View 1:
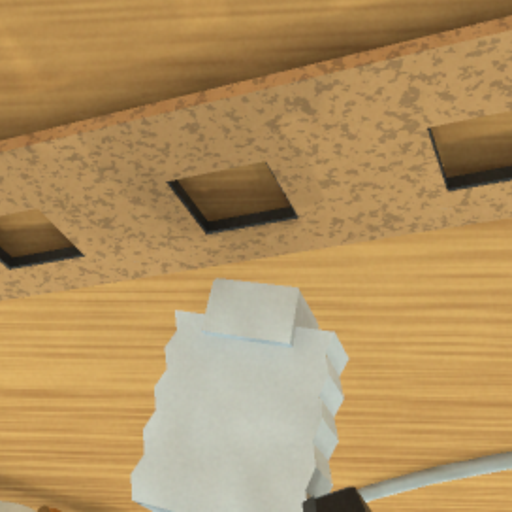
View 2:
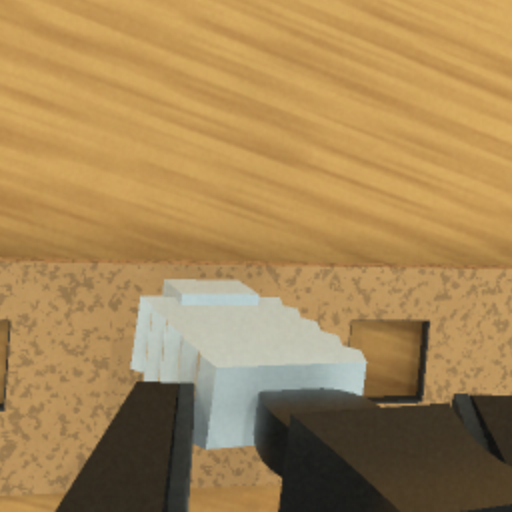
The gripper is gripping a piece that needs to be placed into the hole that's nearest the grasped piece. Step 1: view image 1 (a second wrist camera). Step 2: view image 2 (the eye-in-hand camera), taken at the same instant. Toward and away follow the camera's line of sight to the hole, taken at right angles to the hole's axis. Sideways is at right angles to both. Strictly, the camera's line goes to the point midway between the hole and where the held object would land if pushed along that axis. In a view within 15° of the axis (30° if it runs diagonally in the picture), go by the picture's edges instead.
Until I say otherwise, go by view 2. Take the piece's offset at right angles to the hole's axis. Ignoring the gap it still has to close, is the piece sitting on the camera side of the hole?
Yes

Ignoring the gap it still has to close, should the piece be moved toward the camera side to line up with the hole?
No

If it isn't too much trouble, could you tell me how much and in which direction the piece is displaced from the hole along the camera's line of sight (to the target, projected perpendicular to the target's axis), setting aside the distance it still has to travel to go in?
12.2 mm toward the camera

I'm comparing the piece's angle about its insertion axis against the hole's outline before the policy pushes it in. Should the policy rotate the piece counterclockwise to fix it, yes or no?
Yes.

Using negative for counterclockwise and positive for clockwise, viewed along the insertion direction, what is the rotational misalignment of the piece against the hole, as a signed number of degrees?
+4°

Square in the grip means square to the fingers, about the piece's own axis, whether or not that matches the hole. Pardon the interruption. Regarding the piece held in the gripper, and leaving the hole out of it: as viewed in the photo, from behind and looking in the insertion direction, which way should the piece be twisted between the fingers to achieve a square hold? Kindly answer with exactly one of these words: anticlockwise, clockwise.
anticlockwise

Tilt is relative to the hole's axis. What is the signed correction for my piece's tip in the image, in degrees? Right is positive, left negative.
13°

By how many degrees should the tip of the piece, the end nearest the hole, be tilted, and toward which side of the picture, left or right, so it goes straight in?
13° to the right
